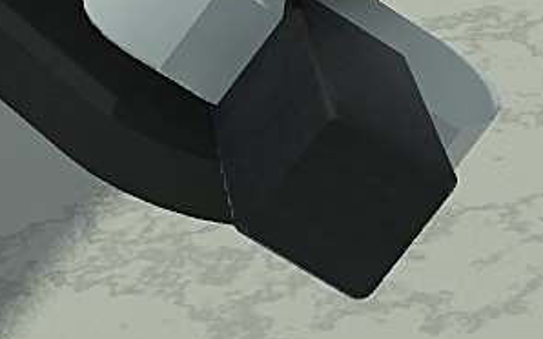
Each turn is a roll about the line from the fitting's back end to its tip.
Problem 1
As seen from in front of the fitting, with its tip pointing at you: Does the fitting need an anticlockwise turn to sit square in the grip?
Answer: yes
